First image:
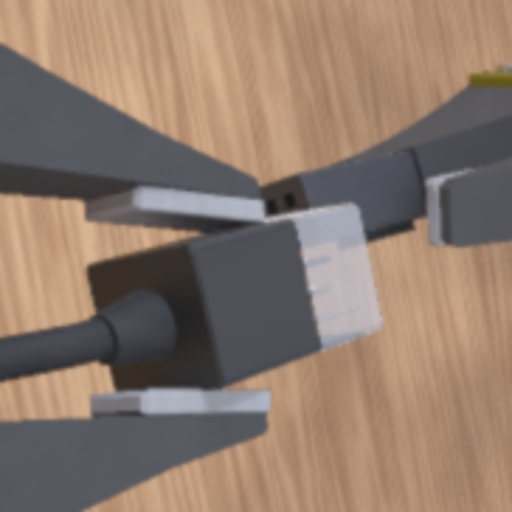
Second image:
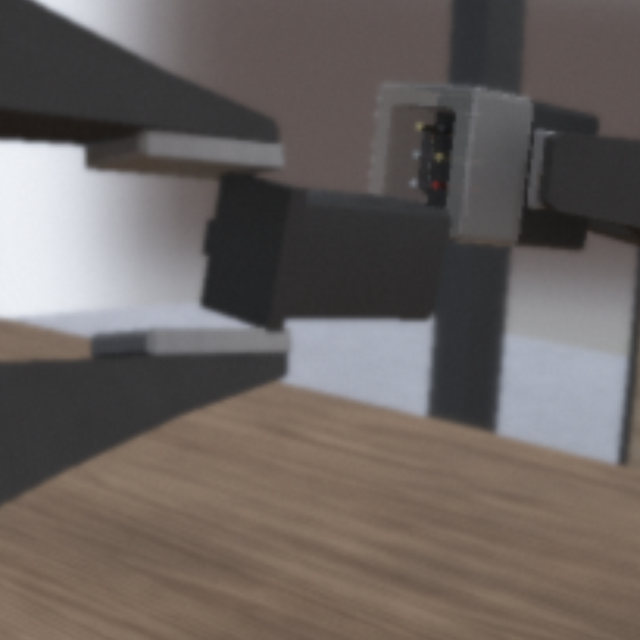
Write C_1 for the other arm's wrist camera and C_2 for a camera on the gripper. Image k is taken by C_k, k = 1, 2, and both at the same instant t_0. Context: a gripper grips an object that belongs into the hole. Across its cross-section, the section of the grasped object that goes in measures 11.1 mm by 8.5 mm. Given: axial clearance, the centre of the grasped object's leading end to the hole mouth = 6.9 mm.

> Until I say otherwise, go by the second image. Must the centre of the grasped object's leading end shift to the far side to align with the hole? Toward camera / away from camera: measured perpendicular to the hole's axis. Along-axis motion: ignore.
Yes
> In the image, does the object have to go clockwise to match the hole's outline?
No.
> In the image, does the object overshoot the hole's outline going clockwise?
Yes.
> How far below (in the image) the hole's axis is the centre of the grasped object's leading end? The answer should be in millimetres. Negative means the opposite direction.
10.1
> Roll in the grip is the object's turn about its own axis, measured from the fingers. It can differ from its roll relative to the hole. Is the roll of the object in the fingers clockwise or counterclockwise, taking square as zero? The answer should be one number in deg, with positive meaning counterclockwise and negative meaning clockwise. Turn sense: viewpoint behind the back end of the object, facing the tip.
-17
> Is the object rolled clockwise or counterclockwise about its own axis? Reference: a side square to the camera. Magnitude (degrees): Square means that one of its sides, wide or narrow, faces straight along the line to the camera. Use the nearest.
10 deg clockwise
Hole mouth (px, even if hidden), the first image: (315, 273)
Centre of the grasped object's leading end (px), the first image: (278, 218)
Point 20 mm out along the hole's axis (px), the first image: (423, 241)
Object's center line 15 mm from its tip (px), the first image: (358, 198)
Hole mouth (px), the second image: (418, 158)
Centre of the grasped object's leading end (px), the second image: (411, 258)
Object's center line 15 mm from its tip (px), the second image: (306, 252)
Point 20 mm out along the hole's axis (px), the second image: (283, 140)
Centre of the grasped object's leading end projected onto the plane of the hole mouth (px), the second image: (454, 260)
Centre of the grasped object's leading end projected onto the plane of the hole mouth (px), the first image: (237, 228)
